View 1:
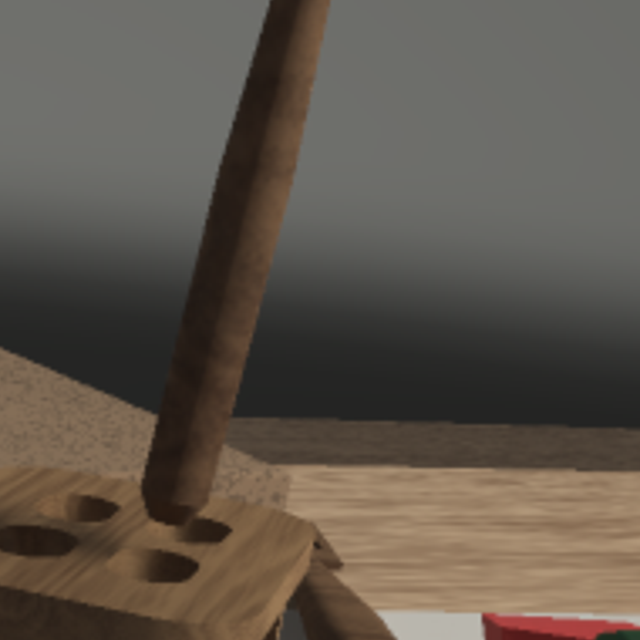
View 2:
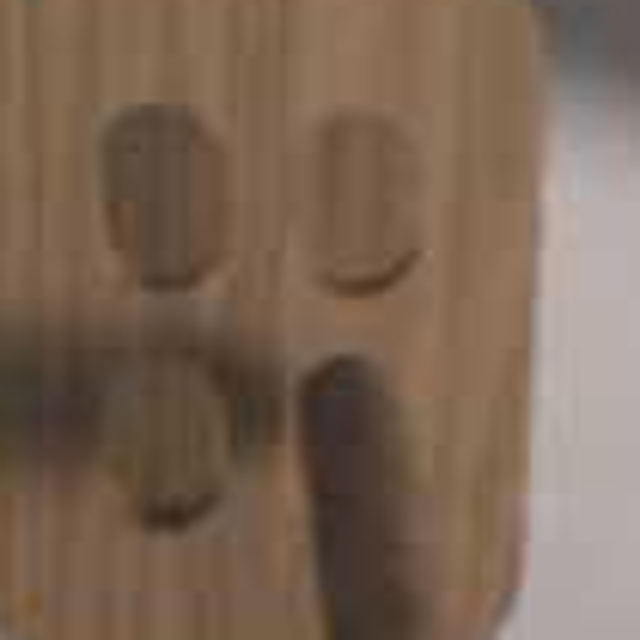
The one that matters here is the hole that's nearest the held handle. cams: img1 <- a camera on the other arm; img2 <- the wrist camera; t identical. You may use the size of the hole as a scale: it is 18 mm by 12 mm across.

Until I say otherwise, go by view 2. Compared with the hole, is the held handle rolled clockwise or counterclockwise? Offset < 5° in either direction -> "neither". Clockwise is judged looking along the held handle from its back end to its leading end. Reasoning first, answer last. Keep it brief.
Across its leading end, its midline runs from (317, 424) to (379, 415)
Matched to the hole, that would run from (317, 420) to (380, 420)
So it's rolled about 8° counterclockwise
Answer: counterclockwise
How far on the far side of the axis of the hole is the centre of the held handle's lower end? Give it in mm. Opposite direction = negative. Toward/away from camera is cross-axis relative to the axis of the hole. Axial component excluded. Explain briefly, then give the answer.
View 2: leading end at (348, 420), hole at (347, 450)
View 1: leading end at (168, 516), hole at (153, 565)
Let g be the gap along the axis, d the offset away from view 2's camera, and s the offset to the right in view 2
s ≈ 0.0 mm
In view 2 it looks -2.8 mm out along the axis: 0.35 g + 0.94 d = -2.8
In view 1 it looks 7.2 mm out along the axis: 0.96 g - 0.26 d - 0.05 s = 7.2
Solving: g = 6.1 mm, d = -5.2 mm
Answer: -5.2
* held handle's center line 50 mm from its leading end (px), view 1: (260, 158)
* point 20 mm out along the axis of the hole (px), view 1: (177, 426)
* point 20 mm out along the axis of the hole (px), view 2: (345, 529)
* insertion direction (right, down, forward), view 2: [-0.08, -0.32, 0.94]
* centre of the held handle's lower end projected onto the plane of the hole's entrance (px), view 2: (349, 399)
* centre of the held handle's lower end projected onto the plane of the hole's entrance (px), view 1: (161, 556)
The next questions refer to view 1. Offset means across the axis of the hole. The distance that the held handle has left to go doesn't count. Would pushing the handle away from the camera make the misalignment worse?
Yes
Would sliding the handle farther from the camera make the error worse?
Yes
